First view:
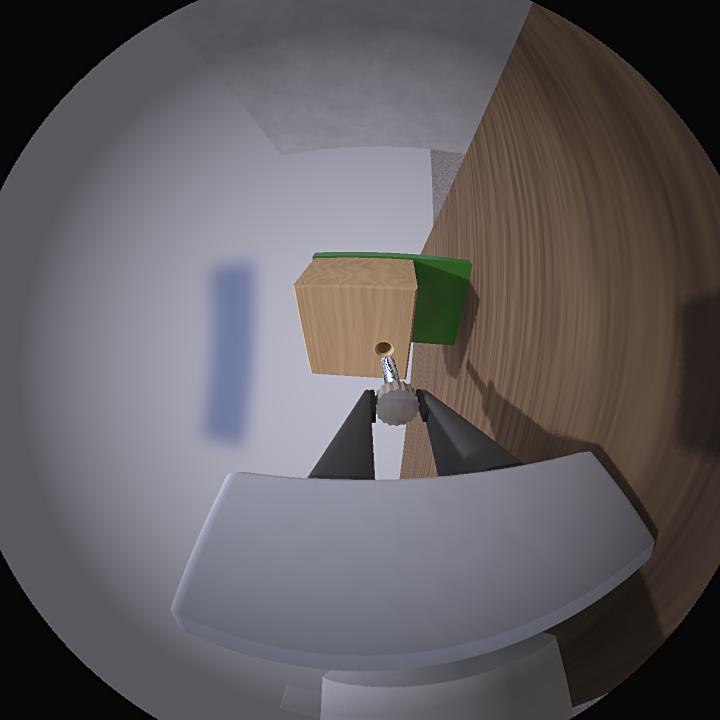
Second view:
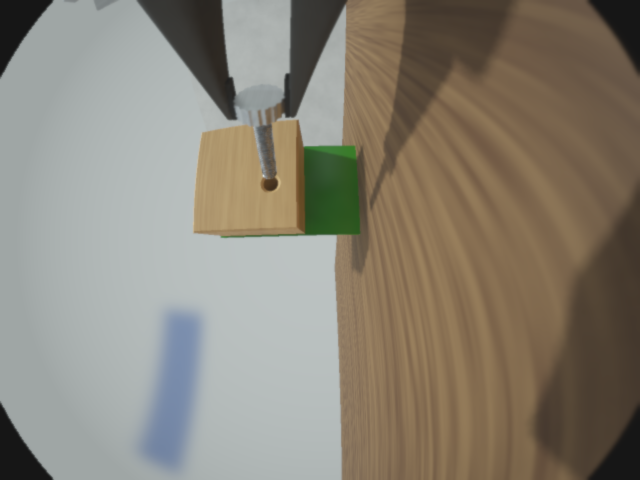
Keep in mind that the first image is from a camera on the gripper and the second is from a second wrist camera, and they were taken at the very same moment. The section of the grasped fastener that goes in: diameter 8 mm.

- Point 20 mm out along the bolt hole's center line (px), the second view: (261, 172)
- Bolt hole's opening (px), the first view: (384, 349)
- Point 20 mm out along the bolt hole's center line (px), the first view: (382, 371)
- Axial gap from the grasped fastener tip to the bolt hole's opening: 13.3 mm
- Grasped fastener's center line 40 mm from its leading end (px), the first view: (395, 397)
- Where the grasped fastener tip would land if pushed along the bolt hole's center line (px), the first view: (388, 347)
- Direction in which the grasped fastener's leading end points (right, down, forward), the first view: [0.00, -0.43, 0.90]
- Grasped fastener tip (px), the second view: (269, 173)
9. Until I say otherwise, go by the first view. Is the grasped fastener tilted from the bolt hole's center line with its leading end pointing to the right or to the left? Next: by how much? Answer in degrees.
Left, 6°
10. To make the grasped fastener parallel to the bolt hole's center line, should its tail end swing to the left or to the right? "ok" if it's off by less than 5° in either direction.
Left
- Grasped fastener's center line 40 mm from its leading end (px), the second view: (261, 114)
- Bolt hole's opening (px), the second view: (270, 183)
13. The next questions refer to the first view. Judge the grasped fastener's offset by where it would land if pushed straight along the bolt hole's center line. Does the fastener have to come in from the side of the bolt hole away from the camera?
No
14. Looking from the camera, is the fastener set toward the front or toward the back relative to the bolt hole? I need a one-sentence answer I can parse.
It is set toward the front.
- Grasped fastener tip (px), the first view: (387, 361)
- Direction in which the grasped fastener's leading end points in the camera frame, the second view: [-0.09, 0.35, 0.93]
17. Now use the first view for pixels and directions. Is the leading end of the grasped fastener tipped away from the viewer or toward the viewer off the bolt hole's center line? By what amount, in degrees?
Away, 19°
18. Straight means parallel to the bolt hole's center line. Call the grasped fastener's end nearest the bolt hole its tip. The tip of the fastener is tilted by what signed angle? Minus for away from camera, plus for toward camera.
-19°
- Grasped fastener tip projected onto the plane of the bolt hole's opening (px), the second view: (274, 180)
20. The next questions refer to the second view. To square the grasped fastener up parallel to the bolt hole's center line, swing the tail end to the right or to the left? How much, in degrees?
Left, 6°
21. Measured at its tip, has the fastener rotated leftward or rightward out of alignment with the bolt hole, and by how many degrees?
Leftward, 6°
